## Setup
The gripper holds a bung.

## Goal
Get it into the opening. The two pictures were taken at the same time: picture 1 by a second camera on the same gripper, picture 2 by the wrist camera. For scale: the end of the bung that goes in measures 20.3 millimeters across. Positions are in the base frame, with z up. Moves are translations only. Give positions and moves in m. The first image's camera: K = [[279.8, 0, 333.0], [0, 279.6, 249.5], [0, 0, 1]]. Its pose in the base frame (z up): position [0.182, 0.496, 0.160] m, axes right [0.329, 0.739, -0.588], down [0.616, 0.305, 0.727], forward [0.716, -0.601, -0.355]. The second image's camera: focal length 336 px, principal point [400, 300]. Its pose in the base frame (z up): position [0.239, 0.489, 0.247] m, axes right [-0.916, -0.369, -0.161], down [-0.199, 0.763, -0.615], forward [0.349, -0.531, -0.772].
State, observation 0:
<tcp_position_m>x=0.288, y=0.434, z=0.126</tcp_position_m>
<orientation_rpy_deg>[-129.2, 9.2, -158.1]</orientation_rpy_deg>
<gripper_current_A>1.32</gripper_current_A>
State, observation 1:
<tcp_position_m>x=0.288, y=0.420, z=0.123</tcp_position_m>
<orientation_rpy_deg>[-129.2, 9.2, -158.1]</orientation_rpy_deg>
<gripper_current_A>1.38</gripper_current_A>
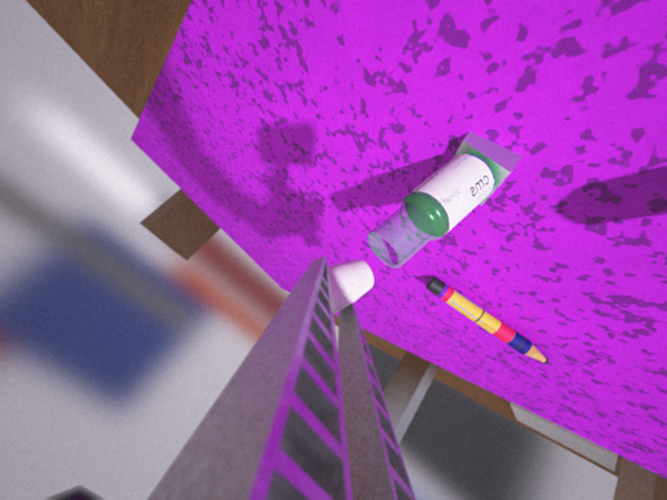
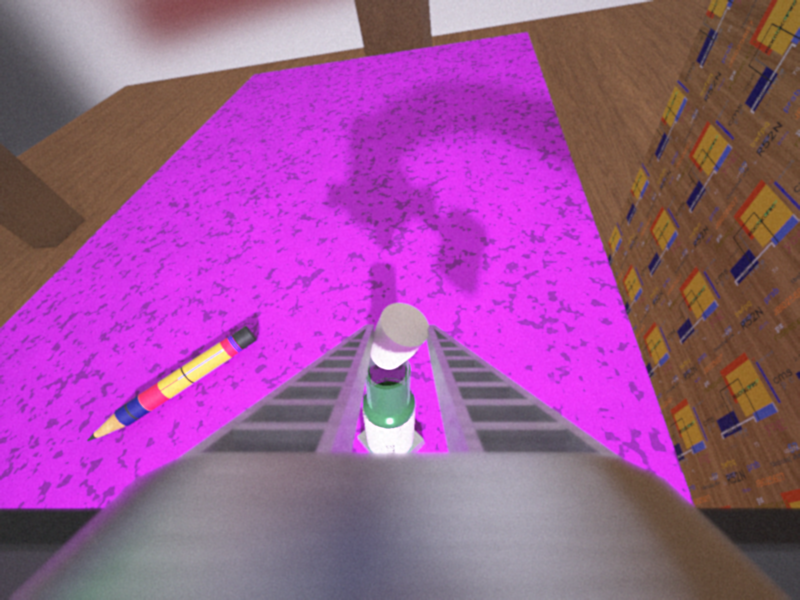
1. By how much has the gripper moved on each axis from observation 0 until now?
x=0.000, y=-0.014, z=-0.003
